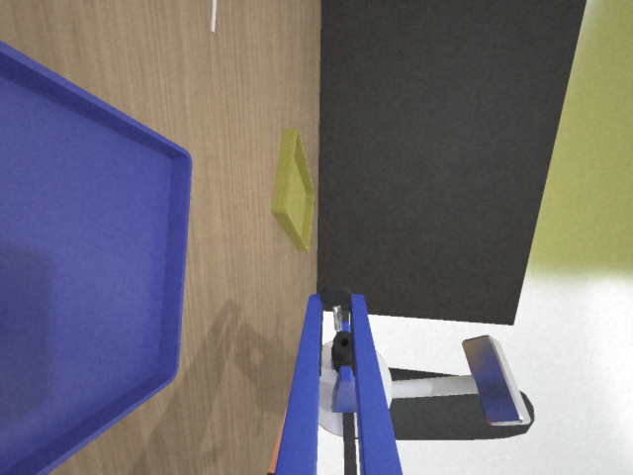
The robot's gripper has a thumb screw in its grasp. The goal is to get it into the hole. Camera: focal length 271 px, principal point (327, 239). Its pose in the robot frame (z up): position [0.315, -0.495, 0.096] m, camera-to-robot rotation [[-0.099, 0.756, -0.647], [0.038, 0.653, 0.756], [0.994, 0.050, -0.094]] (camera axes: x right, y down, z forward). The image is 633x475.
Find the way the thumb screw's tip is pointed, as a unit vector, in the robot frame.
[0.35, 0.93, 0.07]
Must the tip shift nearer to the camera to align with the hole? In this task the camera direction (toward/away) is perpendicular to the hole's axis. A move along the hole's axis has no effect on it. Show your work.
Tip at (338, 328), hole at (344, 342)
Gap along the axis ≈ 4.4 mm
Pushed straight in, it lands at (338, 332)
Its miss has a component of 10.6 px further from the camera
Scale that way ≈ 1.96 px/mm
Offset = 10.6 / 1.96 = 5.4 mm
Answer: Yes
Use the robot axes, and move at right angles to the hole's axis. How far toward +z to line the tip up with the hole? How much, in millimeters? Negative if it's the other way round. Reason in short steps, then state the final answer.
Move to the right ≈ 2.4 mm, along [-0.15, -0.03, 0.99]
Move further from the camera ≈ -5.4 mm, along [-0.99, 0.00, -0.15]
z: 2.4 × 0.99 + -5.4 × -0.15 = 3.2 mm
Answer: 3.2
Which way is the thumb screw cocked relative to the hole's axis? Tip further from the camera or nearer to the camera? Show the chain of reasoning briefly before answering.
If it were straight, the thumb screw would be seen about 23° from end-on
It's seen about 43° from end-on
Its tail end leans 43 - 23 = 20° further from the camera, so its tip points nearer to the camera
Answer: Nearer
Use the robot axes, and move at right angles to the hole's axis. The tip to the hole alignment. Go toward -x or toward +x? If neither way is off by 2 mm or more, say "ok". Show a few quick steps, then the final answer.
Move to the right ≈ 2.4 mm, along [-0.15, -0.03, 0.99]
Move further from the camera ≈ -5.4 mm, along [-0.99, 0.00, -0.15]
x: 2.4 × -0.15 + -5.4 × -0.99 = 5.0 mm
Answer: +x
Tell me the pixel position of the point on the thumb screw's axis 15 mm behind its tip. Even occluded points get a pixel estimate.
(336, 305)
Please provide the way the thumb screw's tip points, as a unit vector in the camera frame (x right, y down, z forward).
[0.07, 0.88, 0.47]
